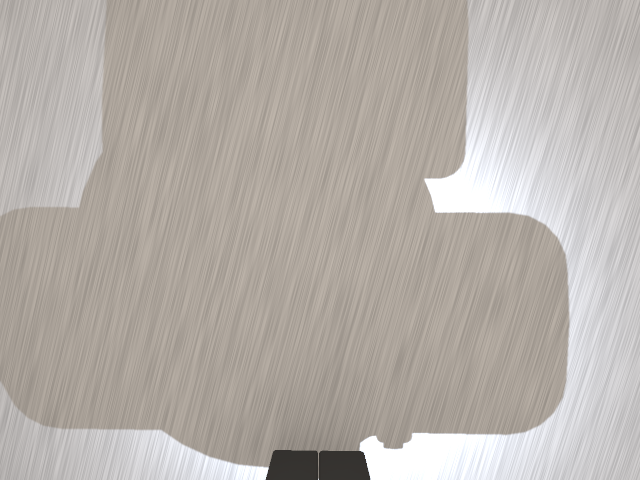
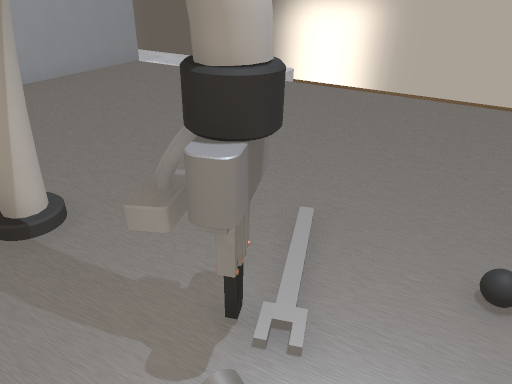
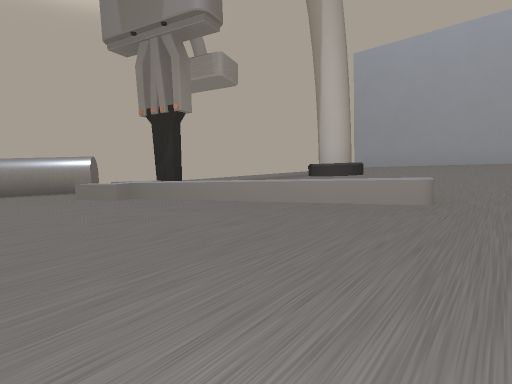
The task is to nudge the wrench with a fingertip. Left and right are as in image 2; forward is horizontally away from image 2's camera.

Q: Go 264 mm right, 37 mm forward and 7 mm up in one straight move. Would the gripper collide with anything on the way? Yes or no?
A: Yes
